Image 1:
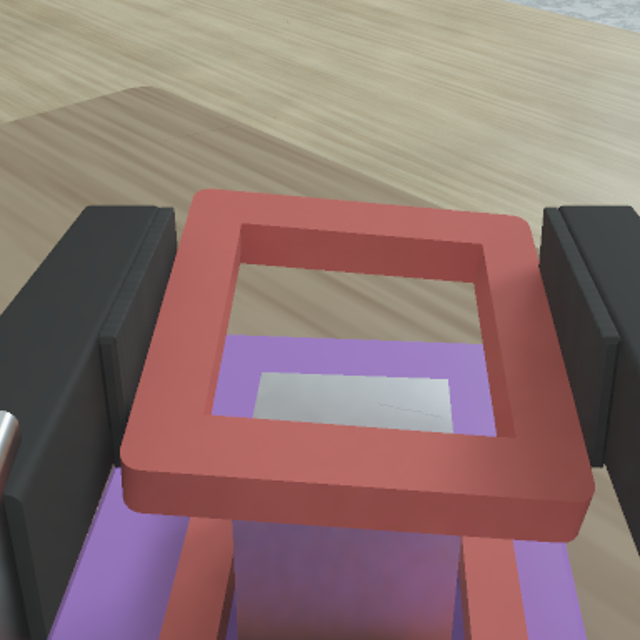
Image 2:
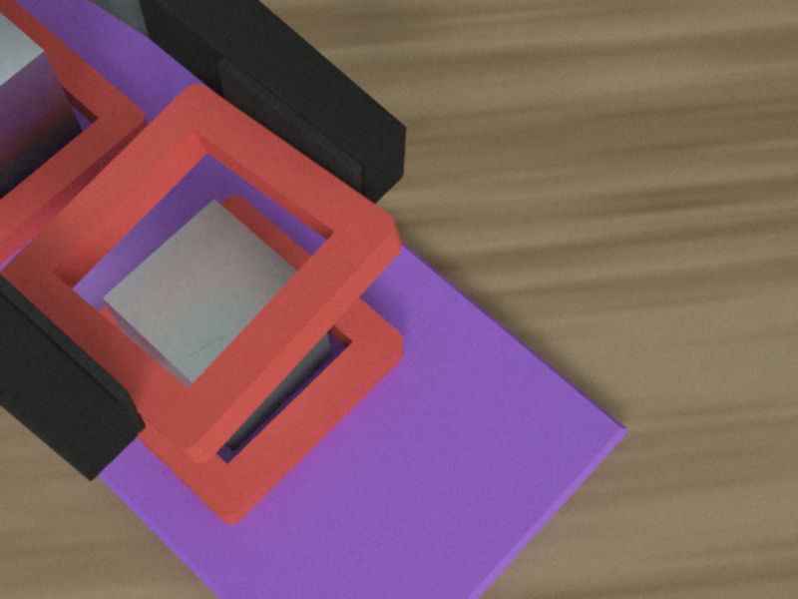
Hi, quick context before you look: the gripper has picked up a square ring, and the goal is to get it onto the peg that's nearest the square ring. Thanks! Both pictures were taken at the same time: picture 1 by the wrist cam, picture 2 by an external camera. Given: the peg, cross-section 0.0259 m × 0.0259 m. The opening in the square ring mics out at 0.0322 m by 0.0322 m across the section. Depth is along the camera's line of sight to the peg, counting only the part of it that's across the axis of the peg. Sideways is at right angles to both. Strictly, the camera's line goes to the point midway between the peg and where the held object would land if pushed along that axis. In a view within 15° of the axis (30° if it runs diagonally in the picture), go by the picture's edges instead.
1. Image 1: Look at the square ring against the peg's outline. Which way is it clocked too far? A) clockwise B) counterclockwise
B

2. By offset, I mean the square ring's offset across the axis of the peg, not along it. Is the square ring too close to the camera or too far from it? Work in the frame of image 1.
Too far

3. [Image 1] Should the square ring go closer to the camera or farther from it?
Closer

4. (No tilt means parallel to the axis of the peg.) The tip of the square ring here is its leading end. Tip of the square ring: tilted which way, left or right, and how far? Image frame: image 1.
5° to the left

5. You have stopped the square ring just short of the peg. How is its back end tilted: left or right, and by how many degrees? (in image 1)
Right, 5°

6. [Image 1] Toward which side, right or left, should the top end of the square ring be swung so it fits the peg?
left

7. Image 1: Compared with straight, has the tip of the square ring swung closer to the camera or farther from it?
farther

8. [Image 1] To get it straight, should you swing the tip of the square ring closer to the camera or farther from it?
closer
